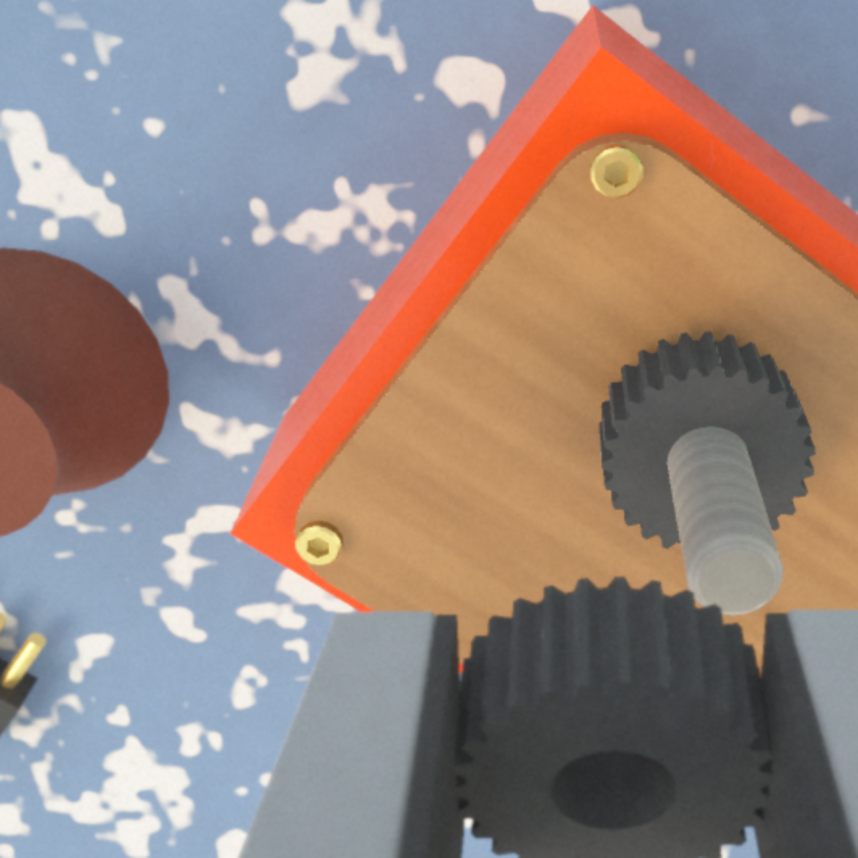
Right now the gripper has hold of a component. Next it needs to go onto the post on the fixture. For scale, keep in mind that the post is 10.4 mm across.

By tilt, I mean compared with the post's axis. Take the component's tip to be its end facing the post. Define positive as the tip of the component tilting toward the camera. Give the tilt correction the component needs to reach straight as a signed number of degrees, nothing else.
-10.8
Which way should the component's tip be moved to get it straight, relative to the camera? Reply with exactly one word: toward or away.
away
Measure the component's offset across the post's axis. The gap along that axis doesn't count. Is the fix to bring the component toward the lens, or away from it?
Away from the lens, 5.0 mm.
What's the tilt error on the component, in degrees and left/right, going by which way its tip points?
2.2° right
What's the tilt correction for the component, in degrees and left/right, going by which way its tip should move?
2.2° left
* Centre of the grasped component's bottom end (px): (610, 683)
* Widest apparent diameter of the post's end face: 74 px
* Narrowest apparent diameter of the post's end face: 62 px
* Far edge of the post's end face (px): (740, 611)
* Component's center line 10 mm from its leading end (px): (613, 777)
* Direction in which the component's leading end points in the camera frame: [0.00, -0.56, 0.83]
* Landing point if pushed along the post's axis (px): (602, 560)
